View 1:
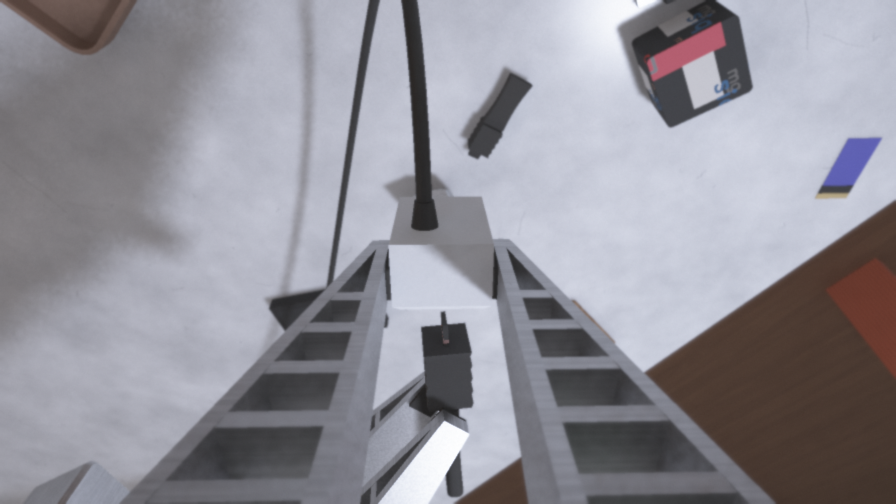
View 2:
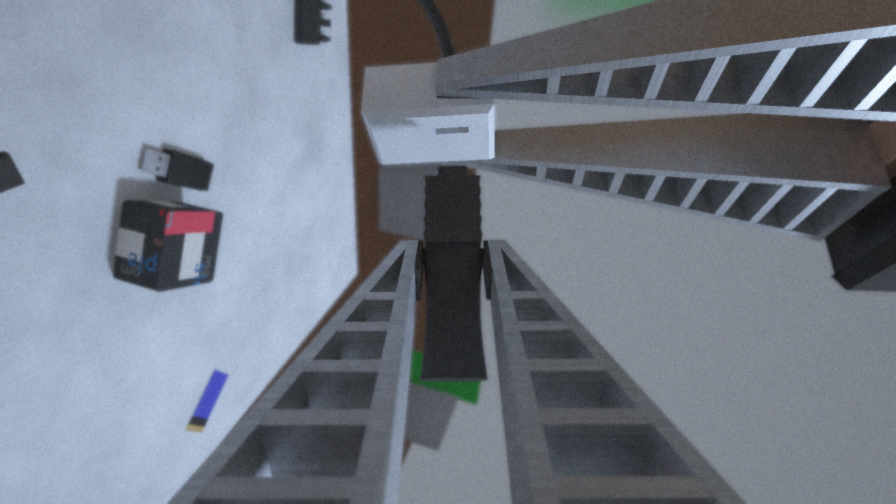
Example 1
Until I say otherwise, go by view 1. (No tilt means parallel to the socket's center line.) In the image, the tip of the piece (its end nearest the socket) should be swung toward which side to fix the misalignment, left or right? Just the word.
right
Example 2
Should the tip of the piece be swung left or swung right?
It should be swung right.
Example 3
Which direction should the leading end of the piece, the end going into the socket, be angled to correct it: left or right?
right
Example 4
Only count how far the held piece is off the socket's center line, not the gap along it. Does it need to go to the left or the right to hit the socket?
left
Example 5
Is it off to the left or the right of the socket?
right
